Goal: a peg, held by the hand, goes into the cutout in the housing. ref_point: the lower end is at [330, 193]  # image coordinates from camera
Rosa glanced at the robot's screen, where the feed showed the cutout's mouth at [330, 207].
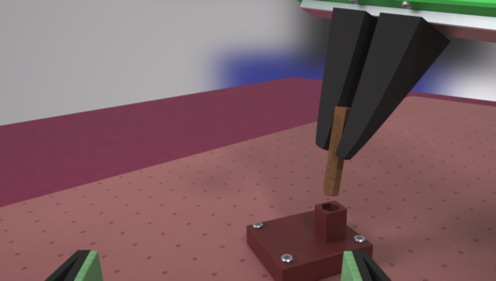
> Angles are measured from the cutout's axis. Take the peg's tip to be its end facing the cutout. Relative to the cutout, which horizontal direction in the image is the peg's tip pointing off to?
Left

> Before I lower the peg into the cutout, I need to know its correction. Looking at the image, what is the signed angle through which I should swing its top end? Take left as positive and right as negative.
7°

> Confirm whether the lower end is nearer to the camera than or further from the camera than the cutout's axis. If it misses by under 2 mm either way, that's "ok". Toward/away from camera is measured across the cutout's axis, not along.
ok

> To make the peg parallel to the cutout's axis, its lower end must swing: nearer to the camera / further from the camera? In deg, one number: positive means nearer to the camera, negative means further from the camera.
-6

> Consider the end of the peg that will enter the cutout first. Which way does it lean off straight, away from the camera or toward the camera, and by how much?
Toward the camera, 6°

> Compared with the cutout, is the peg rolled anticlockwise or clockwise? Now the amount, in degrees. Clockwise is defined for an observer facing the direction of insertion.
Unclear from this view: probably between 13° clockwise and 15° anticlockwise. I'd look again from closer, or from another side.
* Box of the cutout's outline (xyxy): [322, 203, 339, 211]
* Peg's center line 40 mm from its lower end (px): [341, 125]
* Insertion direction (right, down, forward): [0.04, 0.96, 0.29]
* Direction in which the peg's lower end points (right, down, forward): [-0.10, 0.97, 0.22]

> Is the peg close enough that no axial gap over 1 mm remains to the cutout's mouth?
No
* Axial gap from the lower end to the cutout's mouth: 8.4 mm
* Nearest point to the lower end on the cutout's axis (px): [331, 193]
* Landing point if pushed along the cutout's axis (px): [329, 207]
